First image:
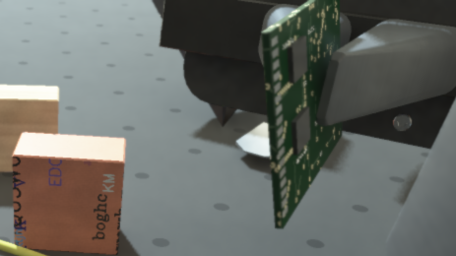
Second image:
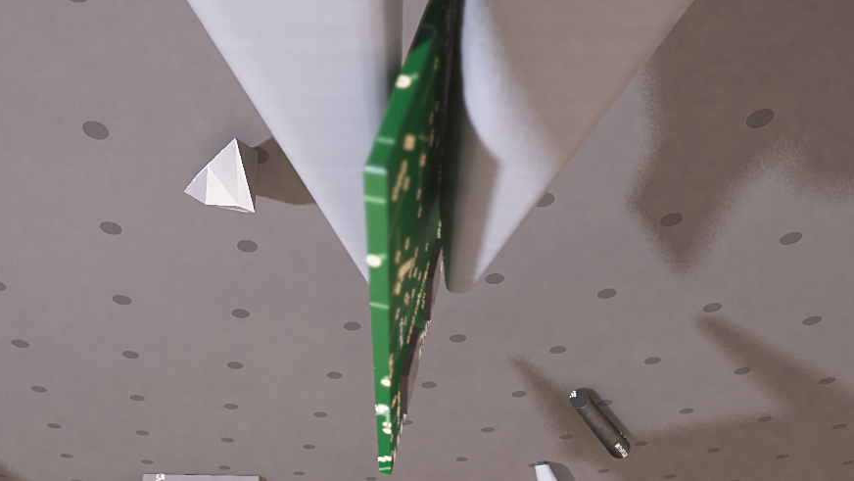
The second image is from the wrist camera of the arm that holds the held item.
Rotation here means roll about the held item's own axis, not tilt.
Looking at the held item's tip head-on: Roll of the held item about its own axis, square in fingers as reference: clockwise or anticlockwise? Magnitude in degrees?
Anticlockwise, 14°
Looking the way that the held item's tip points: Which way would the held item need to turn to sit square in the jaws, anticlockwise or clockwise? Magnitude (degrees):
Anticlockwise, 14°
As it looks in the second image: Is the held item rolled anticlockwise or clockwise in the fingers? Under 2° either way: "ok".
Clockwise
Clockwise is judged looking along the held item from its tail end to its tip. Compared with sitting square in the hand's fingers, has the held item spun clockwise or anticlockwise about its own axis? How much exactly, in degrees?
Clockwise, 14°
